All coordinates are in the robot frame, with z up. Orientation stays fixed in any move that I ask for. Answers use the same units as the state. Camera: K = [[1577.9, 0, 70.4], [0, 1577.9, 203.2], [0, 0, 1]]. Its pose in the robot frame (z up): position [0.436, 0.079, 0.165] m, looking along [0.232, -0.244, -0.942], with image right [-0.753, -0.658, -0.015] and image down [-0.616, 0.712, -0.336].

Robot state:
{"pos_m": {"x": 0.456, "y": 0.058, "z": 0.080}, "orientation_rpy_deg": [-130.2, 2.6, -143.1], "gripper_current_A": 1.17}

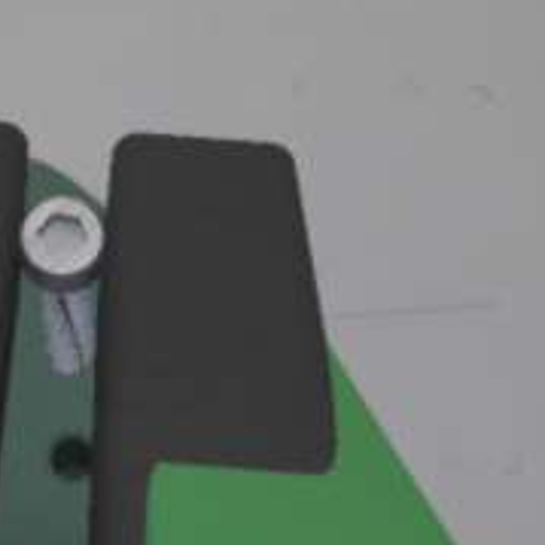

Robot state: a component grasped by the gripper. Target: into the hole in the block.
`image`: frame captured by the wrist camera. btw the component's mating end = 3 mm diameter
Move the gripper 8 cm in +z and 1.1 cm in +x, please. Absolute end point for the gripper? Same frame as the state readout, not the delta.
{"x": 0.467, "y": 0.058, "z": 0.160}
